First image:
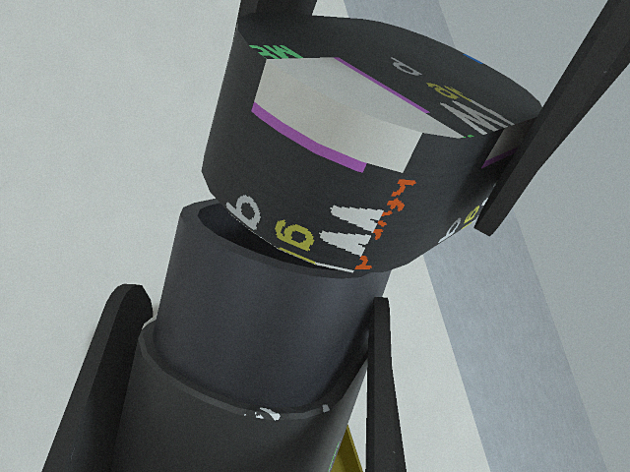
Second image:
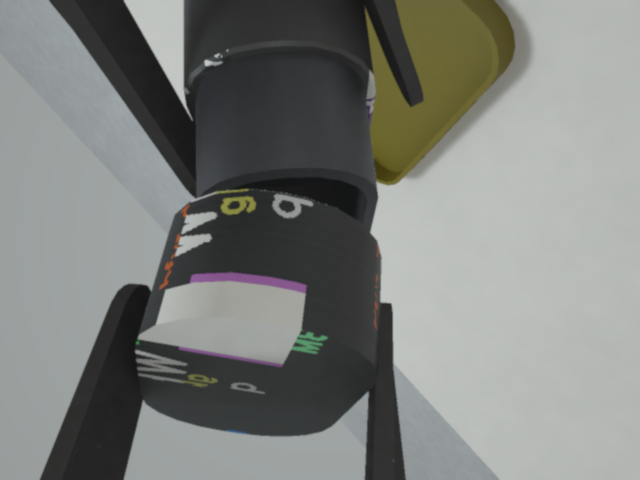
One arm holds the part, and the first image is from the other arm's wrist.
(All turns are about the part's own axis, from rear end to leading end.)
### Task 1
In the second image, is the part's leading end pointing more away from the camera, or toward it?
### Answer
away
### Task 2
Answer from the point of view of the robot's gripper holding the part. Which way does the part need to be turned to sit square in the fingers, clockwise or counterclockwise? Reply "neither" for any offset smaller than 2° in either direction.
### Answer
counterclockwise
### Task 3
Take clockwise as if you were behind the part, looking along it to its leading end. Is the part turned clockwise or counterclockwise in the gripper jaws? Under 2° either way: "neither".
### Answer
clockwise
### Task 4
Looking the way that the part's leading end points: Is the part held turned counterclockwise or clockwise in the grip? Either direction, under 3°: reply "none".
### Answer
clockwise
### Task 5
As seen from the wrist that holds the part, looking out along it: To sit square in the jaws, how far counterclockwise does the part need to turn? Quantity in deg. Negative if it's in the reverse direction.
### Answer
14
